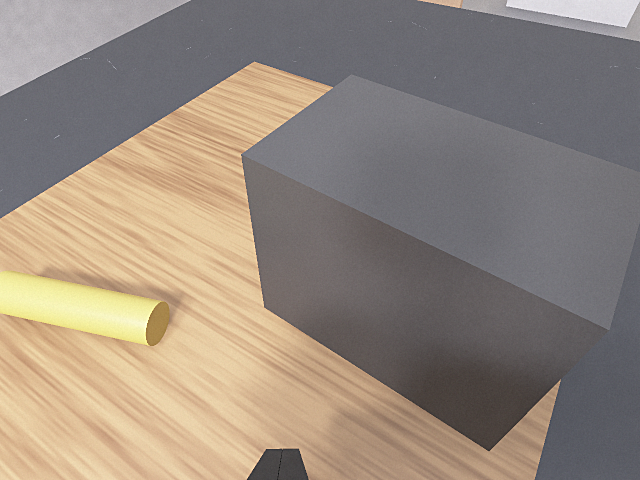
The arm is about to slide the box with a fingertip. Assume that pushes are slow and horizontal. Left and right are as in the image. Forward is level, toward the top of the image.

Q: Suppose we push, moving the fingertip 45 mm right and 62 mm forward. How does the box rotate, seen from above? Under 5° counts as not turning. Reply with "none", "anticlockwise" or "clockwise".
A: none

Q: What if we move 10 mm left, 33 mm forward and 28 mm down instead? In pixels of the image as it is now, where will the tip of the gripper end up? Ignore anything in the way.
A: (268, 395)

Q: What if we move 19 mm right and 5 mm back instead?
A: (337, 472)

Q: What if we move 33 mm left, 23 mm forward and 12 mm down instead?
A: (204, 402)

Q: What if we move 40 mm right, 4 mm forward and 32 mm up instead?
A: (417, 410)
